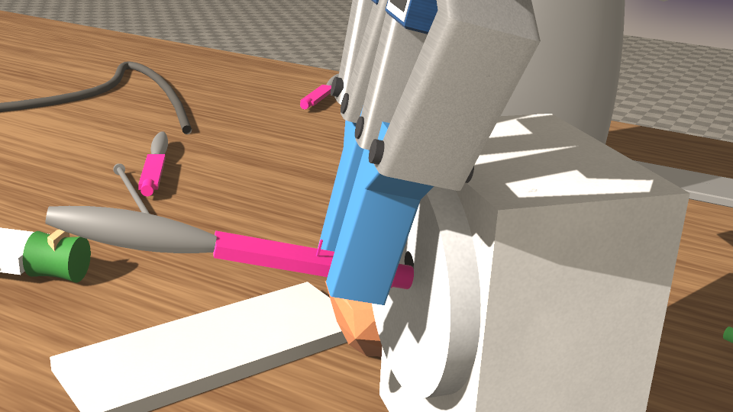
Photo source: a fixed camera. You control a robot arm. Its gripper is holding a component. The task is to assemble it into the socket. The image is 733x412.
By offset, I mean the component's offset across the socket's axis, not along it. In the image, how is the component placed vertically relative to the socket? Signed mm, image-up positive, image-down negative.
-3.0 mm
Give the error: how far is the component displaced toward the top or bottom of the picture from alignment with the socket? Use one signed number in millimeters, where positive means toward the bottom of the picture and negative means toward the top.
+3.0 mm
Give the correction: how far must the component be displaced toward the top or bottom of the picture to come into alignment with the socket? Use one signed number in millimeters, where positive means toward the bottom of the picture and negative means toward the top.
-3.0 mm
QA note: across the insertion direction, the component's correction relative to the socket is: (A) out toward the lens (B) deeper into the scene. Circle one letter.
B
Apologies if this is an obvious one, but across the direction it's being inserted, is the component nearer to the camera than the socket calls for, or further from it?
nearer
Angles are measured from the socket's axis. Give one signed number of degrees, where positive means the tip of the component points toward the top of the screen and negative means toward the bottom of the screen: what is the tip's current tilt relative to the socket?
-15
